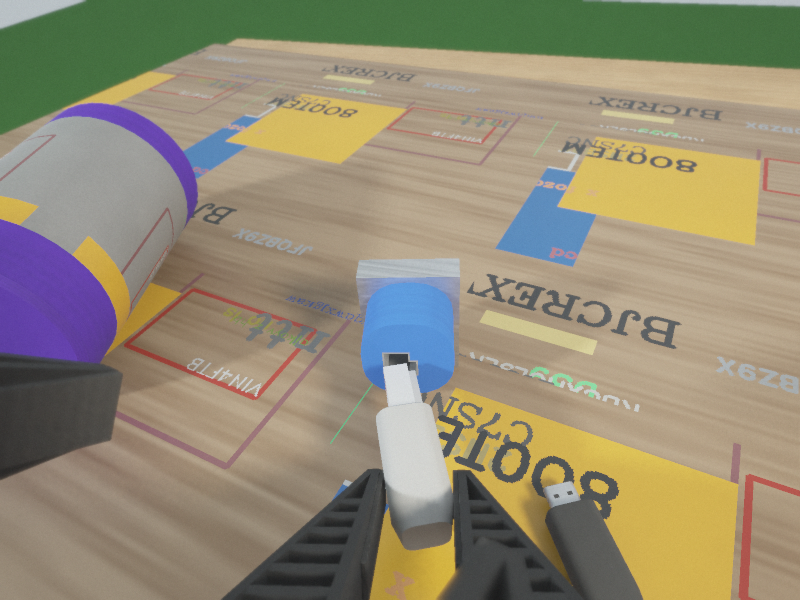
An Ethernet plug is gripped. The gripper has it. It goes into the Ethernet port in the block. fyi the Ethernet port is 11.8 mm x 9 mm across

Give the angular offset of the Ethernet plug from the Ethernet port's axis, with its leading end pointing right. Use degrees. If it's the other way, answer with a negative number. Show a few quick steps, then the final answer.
Leading end at (396, 378)
30 mm back along its center line: (414, 470)
If it were straight, that would be at (388, 472)
The difference has a component of 25.0 px right
At about 4.13 px/mm, that's 25.0 / 4.13 = 6.1 mm
Its back end leans asin(6.1 / 30) = 12° that way, so its leading end points left
Final answer: -12

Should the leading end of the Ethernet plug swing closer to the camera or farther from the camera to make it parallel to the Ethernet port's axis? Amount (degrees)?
1° closer

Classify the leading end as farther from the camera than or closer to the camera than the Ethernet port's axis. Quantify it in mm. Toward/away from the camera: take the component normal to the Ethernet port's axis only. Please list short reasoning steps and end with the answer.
Leading end at (396, 378), Ethernet port at (397, 367)
Gap along the axis ≈ 3.9 mm
Pushed straight in, it lands at (396, 368)
Its miss has a component of 0.2 px farther from the camera
Scale that way ≈ 2.35 px/mm
Offset = 0.2 / 2.35 = 0.1 mm
Final answer: 0.1 mm farther
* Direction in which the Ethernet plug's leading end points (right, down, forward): [-0.16, -0.64, 0.75]
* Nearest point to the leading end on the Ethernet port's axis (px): (396, 378)
